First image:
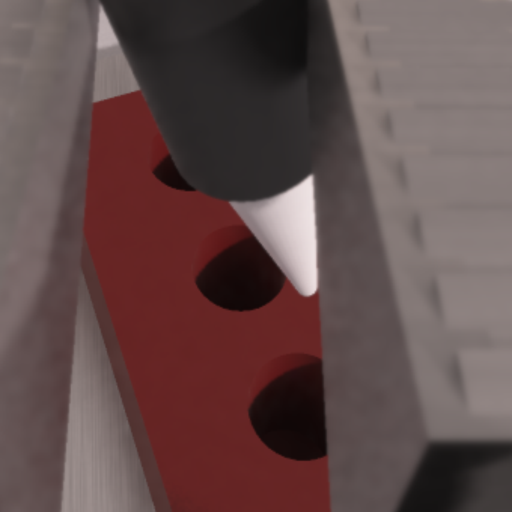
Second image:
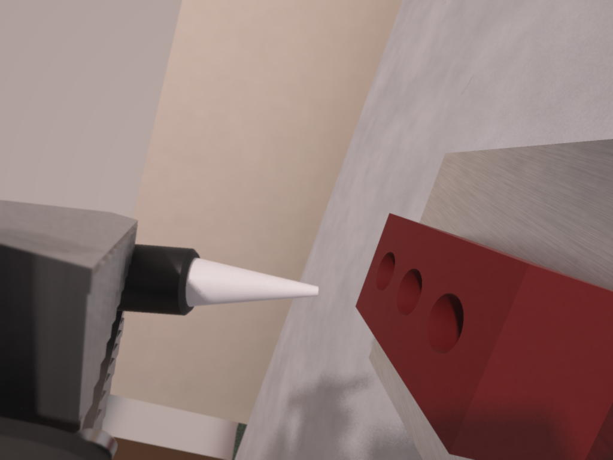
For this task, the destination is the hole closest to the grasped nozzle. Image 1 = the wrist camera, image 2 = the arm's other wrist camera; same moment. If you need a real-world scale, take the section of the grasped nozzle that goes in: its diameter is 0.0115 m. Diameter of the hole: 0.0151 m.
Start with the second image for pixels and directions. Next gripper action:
Tilt the grasped nozzle's tail end 11.6° toward the top of the picture and 9.0° toward the viewer, pivoting on its leading end. Move the grasped nozzle 0.2 cm toward the viewer. Then push it straight in.
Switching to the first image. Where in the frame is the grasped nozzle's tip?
(307, 286)
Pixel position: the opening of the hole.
(300, 404)
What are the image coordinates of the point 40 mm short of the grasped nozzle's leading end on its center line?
(230, 64)
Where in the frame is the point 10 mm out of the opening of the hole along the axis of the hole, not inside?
(306, 374)
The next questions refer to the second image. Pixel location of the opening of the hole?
(444, 322)
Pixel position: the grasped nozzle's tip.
(317, 291)
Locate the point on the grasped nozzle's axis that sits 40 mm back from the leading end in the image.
(149, 278)
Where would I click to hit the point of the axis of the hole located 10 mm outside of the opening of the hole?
(408, 312)
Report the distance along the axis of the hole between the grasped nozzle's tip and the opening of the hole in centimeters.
3.3 cm
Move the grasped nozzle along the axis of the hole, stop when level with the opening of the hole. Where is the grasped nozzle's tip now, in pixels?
(439, 326)
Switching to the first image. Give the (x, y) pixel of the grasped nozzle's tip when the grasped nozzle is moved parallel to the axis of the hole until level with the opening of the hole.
(286, 400)
